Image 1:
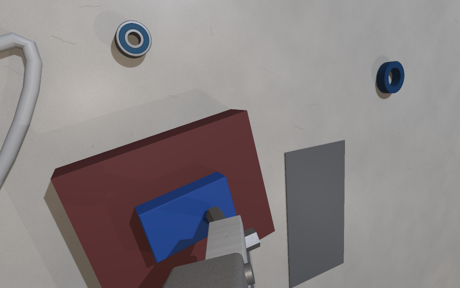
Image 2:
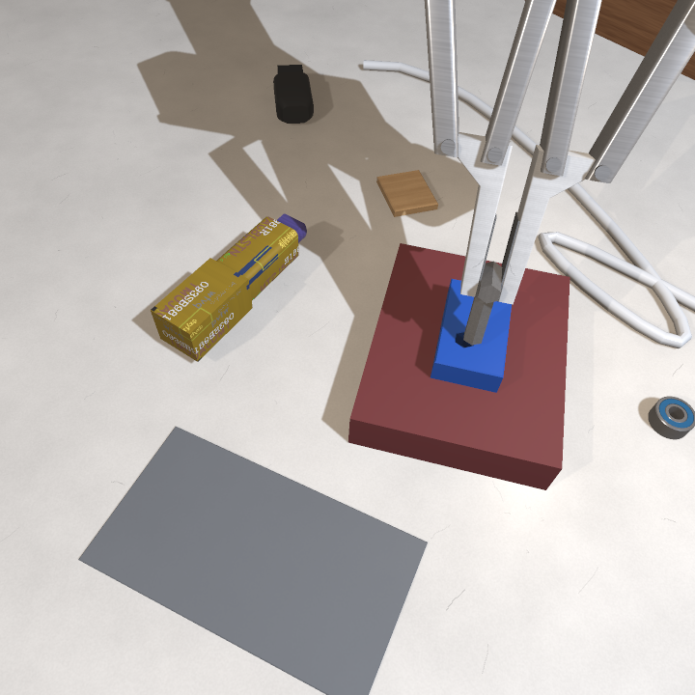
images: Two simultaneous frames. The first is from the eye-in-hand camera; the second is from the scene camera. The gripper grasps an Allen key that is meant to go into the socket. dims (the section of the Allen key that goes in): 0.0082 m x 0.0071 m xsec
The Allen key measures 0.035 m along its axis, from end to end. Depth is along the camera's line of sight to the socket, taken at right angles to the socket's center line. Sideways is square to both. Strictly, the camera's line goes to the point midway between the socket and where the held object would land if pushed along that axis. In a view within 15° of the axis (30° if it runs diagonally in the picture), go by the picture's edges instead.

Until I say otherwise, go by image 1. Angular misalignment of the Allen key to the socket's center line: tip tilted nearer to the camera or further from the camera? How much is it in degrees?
4° further

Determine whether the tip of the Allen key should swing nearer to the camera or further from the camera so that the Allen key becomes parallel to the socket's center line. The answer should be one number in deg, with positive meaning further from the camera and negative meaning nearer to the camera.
-4

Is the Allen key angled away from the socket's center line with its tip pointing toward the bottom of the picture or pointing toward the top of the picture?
Up

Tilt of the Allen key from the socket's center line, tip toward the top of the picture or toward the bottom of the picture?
Up

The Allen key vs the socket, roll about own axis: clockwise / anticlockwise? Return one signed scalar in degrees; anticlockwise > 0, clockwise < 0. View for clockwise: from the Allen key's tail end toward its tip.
1
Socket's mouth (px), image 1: (210, 216)
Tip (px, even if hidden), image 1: (213, 213)
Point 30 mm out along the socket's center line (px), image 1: (238, 243)
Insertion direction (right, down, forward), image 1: [-0.45, -0.15, 0.88]
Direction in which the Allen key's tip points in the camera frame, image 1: [-0.29, -0.21, 0.93]
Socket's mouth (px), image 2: (464, 339)
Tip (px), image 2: (472, 339)
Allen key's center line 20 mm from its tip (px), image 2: (483, 300)
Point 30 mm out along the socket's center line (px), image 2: (480, 289)
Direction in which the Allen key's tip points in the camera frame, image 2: [-0.07, 0.72, 0.69]
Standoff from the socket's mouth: 2.8 mm
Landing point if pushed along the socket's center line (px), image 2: (471, 343)
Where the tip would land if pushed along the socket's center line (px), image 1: (211, 211)
